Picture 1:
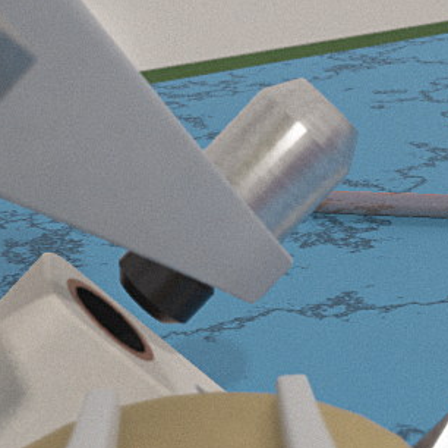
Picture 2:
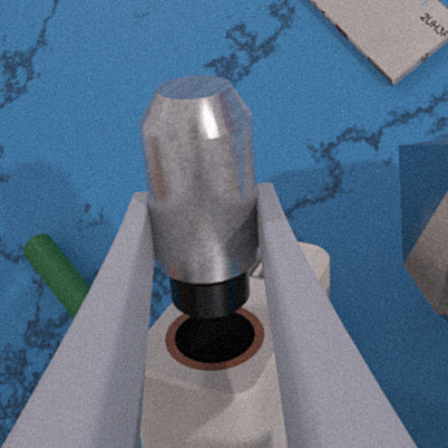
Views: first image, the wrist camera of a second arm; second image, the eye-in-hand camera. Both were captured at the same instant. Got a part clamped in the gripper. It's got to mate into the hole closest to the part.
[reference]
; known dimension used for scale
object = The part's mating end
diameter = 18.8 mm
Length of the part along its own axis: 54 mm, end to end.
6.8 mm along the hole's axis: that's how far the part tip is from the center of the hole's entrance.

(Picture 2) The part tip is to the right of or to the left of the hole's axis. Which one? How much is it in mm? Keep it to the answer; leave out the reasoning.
0 mm
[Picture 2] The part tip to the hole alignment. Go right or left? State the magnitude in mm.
0 mm
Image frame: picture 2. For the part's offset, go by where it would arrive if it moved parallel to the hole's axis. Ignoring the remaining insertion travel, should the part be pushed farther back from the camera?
No.
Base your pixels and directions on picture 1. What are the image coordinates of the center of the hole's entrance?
(110, 319)
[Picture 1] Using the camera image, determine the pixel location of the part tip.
(143, 301)
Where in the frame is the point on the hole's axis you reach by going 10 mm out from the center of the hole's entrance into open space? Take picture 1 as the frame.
(144, 284)
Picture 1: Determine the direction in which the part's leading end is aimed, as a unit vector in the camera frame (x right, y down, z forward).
[-0.69, 0.71, 0.13]
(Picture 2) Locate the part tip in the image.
(211, 302)
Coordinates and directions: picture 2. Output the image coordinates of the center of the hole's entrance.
(214, 335)
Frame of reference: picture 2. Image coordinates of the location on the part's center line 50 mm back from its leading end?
(194, 105)
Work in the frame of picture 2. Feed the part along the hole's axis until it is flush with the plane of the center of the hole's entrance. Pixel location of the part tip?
(213, 325)
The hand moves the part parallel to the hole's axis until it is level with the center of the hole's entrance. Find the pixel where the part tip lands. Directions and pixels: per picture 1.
(120, 324)
